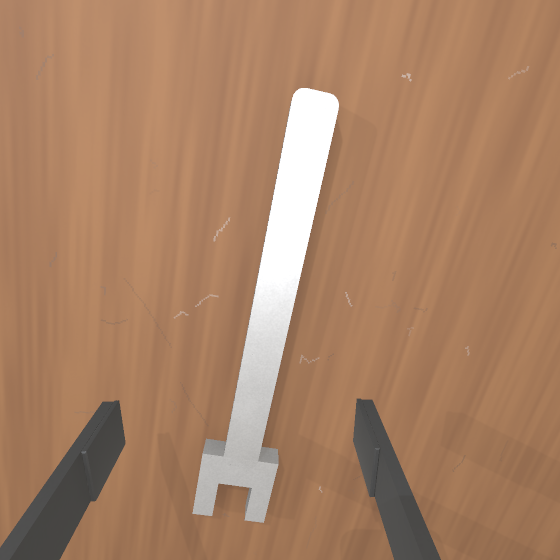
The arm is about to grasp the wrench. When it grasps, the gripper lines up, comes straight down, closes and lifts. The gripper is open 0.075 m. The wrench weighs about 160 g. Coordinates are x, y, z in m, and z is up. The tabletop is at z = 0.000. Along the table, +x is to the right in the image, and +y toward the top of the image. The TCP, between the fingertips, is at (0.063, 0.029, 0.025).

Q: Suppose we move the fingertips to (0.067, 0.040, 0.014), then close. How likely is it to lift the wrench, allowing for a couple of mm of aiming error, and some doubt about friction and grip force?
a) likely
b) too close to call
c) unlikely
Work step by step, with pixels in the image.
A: Open fingertips: (143, 375) and (361, 373)
Their height above the table: 0.014 m
Way in: clear.
Between the pads: nothing. They close 0.006 m short of it.
Answer: c

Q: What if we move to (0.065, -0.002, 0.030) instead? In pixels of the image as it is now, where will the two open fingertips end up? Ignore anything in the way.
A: (134, 512) and (357, 508)
